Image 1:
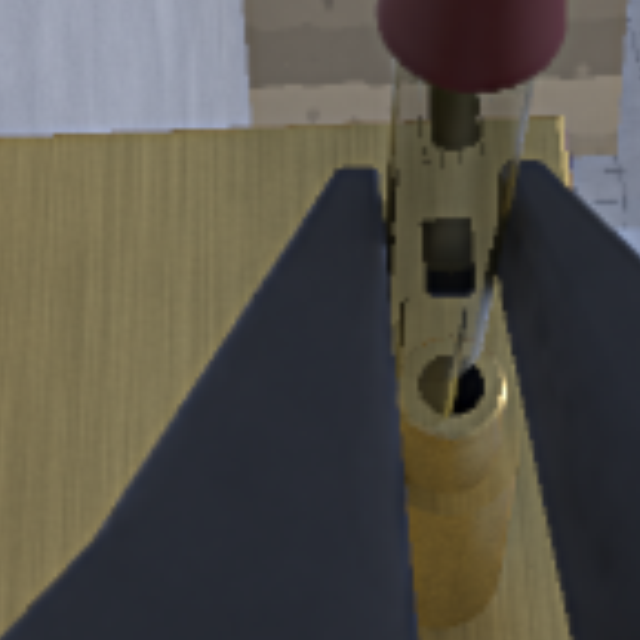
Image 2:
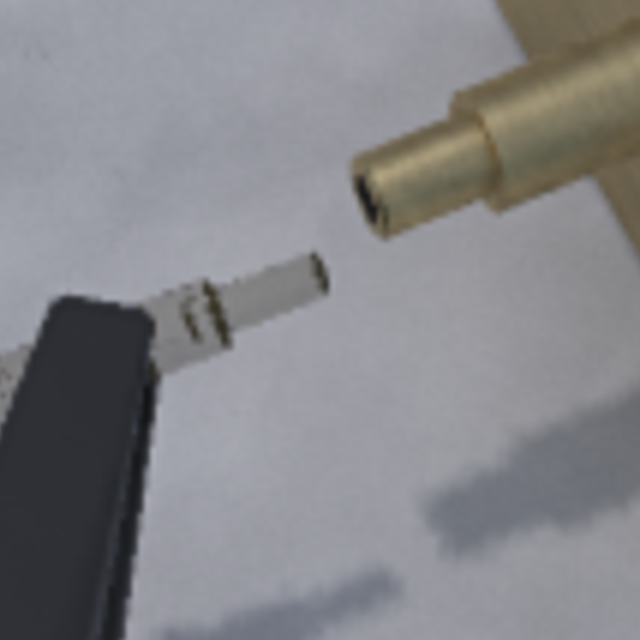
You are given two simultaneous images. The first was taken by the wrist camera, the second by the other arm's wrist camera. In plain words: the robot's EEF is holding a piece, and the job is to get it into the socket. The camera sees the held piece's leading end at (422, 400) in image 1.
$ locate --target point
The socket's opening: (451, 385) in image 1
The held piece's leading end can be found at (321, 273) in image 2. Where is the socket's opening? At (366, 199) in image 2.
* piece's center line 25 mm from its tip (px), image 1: (441, 250)
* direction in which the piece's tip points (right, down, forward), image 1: [-0.04, 0.53, 0.84]
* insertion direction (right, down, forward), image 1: [-0.01, 0.53, 0.85]
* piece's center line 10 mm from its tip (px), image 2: (235, 306)
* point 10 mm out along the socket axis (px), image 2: (281, 235)
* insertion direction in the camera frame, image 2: [0.91, -0.40, 0.11]
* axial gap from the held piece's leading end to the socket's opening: 7.3 mm
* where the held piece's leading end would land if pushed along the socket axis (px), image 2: (383, 247)
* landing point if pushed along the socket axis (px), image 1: (420, 436)

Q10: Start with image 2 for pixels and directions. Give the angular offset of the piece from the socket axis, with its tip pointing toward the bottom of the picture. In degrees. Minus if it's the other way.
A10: 1

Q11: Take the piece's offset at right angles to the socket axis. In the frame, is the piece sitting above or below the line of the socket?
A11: Below

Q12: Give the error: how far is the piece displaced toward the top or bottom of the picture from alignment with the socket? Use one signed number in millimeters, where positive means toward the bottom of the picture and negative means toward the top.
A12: +5.2 mm

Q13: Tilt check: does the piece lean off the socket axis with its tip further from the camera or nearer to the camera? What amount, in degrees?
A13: 2 degrees further

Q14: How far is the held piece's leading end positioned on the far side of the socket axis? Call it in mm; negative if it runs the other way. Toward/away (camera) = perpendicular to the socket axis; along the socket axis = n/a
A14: 0.4

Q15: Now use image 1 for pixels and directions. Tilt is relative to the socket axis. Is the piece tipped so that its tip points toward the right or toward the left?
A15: Its tip points toward the left.

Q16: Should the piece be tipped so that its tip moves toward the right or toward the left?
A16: Its tip should move toward the right.

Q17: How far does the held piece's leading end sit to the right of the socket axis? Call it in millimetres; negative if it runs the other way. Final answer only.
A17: -2.3

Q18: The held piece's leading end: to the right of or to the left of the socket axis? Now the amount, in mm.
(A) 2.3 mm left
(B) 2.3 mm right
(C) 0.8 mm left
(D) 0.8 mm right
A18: A
